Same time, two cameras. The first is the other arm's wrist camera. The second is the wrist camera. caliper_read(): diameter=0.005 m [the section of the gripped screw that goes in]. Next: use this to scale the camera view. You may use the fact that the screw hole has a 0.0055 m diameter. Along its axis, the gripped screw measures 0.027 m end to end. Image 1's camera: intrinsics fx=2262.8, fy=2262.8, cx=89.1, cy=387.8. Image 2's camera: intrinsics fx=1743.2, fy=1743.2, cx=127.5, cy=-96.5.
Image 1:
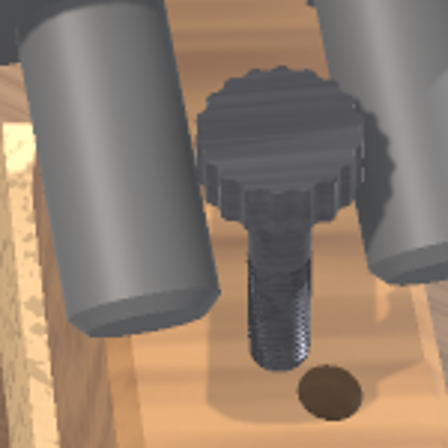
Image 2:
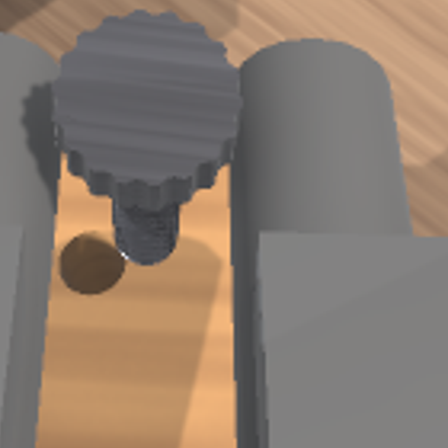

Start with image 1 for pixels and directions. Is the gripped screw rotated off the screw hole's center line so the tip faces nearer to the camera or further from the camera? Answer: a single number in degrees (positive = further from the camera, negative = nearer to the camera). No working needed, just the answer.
-1

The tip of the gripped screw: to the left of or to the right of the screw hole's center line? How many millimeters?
Left, 5.0 mm

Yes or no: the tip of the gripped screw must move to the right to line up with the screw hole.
Yes

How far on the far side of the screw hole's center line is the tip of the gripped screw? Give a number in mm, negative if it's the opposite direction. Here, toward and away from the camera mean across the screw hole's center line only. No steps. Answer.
-1.7

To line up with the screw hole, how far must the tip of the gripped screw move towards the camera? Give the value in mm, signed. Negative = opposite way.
-1.7

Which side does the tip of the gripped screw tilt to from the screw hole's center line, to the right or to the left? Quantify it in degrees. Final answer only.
Right, 10°

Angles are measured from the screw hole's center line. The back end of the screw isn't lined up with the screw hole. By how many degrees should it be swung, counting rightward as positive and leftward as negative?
+10°

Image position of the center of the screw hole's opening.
[330, 392]

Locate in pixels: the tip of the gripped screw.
[279, 348]

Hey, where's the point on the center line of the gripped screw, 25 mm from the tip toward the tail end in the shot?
[279, 143]

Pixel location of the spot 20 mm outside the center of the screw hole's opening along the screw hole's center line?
[377, 256]

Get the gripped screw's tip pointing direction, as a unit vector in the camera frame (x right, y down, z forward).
[0.07, 0.57, 0.82]

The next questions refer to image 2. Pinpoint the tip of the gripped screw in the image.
[145, 235]

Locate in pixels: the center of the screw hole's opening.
[92, 262]

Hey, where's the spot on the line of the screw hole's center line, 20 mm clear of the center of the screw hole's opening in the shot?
[46, 148]

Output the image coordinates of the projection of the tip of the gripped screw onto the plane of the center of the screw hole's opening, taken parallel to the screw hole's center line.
[157, 270]

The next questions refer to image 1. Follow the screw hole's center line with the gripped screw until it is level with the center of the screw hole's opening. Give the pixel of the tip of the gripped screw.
[266, 391]
